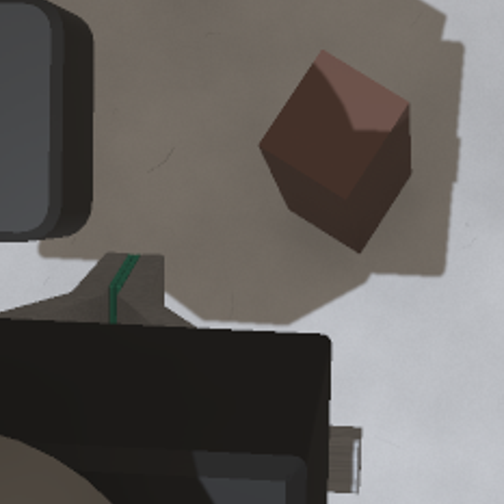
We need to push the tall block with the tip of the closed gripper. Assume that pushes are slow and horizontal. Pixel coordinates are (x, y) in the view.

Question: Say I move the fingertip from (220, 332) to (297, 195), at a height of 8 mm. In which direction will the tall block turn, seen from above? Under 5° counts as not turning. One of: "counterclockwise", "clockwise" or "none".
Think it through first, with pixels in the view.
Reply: In the view, it goes mostly up.
The center of mass is at (342, 161). Projected to the push's height, it's at (348, 187).
The push's line passes left of the center of mass.
Pushing up, left of the center of mass, turns it clockwise.
Answer: clockwise
